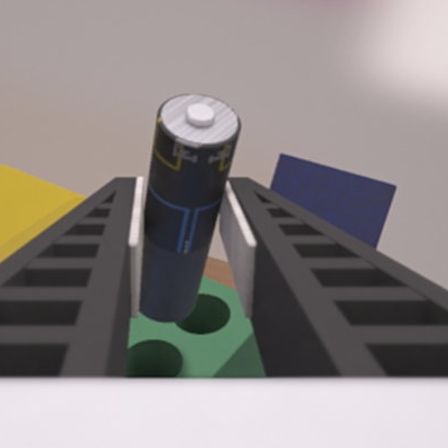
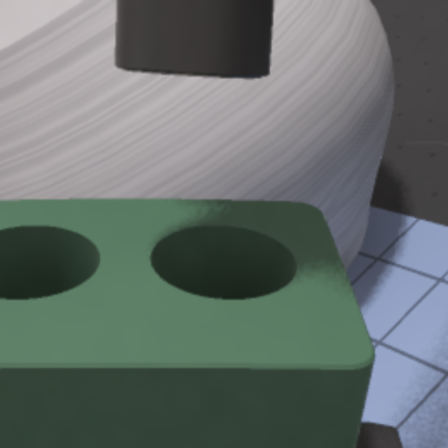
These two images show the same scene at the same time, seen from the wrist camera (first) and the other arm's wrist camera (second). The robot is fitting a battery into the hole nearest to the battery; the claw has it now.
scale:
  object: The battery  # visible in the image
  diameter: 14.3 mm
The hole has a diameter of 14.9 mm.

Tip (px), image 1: (163, 296)
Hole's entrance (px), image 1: (151, 362)
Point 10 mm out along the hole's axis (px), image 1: (148, 331)
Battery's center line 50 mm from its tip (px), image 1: (199, 118)
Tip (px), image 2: (191, 72)
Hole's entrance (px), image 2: (223, 259)
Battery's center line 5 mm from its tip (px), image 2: (194, 19)
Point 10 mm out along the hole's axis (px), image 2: (229, 169)
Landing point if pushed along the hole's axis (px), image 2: (185, 248)
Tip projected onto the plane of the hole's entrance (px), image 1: (169, 356)
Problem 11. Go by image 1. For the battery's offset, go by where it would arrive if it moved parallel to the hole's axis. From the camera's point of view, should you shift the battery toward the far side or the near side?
The near side
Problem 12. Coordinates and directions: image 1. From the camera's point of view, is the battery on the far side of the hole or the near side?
The far side
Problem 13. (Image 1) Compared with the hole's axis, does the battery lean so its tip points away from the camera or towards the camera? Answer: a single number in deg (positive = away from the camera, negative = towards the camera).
12
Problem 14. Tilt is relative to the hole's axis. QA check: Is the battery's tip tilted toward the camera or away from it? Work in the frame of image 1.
The tip is tilted 12° away from the camera.
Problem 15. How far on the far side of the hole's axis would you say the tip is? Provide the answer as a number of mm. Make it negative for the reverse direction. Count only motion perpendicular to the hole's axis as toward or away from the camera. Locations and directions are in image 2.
2.0
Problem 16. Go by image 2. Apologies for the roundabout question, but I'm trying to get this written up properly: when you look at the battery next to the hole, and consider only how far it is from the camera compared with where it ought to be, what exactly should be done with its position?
Move it closer to the camera
